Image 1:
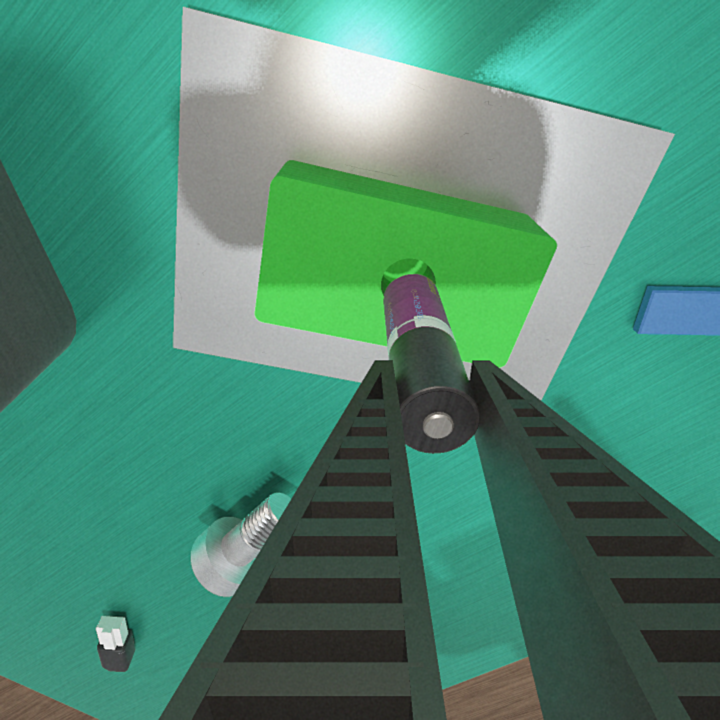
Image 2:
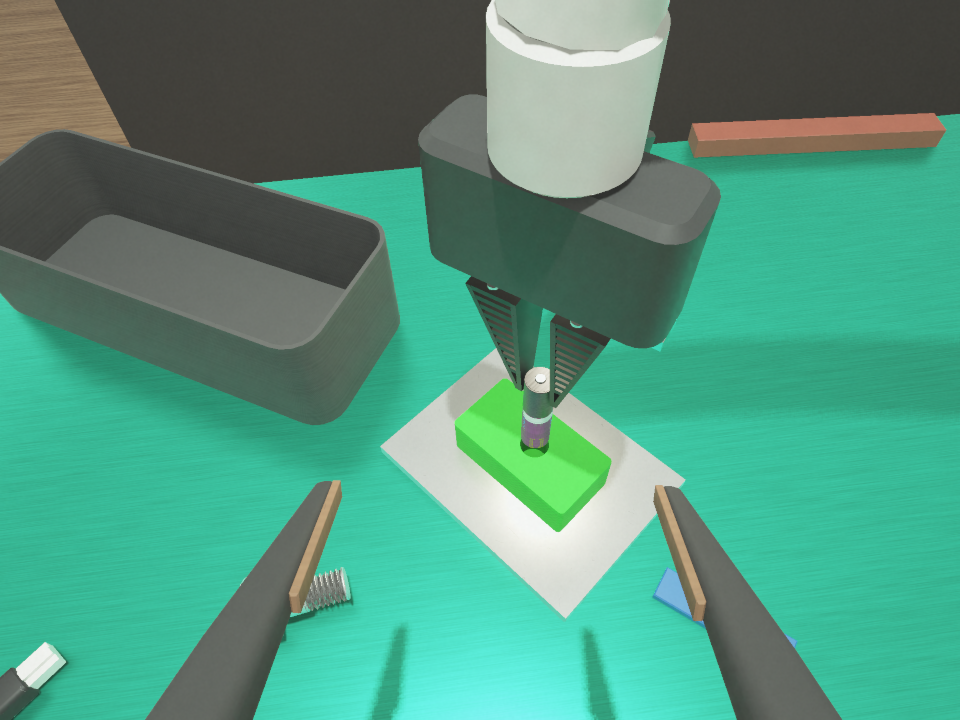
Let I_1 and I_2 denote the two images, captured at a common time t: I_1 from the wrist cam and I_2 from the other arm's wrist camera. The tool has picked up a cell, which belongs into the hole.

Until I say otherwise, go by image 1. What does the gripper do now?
It's lined up and straight, so guide it straight in.
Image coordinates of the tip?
(411, 299)
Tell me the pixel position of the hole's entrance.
(408, 284)
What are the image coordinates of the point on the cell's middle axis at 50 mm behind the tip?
(437, 423)
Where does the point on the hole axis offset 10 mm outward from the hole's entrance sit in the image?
(411, 300)
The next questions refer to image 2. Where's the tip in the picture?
(535, 435)
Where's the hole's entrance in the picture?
(534, 444)
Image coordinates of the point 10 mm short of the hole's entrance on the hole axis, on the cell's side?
(535, 434)
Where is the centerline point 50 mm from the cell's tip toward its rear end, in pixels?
(540, 379)
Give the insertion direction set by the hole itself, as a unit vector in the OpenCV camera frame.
[0.02, 0.59, 0.81]
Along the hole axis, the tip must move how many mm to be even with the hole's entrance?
9.2 mm
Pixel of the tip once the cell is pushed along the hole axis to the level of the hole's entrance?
(534, 444)
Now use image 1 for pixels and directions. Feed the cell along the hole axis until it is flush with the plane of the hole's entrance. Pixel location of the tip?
(408, 285)
